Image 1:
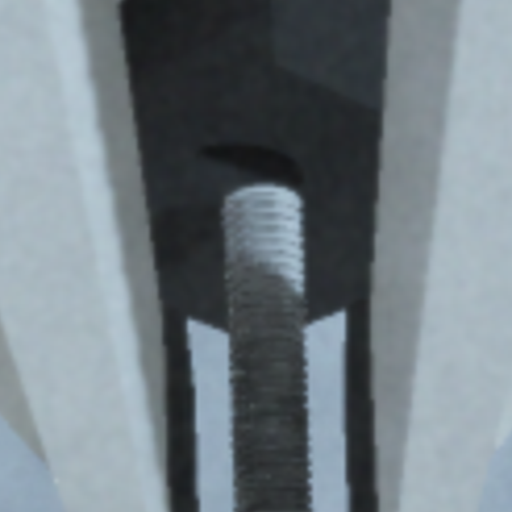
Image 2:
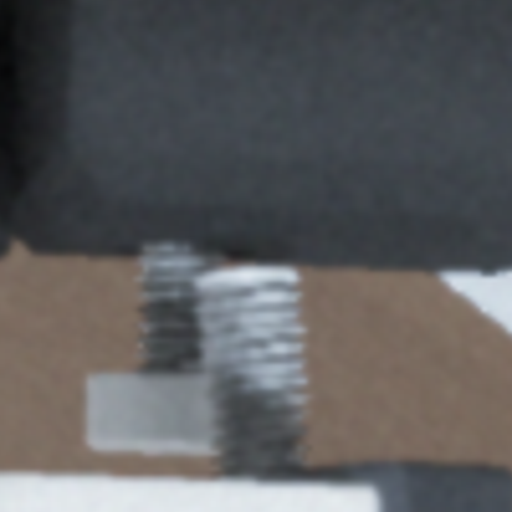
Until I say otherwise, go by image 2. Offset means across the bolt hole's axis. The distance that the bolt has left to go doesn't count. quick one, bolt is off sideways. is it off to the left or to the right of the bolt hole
to the right

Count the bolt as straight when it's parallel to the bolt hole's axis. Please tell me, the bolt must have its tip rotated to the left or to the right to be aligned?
To the right.

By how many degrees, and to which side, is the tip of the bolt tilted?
6° to the left

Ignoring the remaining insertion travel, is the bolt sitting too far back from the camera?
No.

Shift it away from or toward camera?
Away
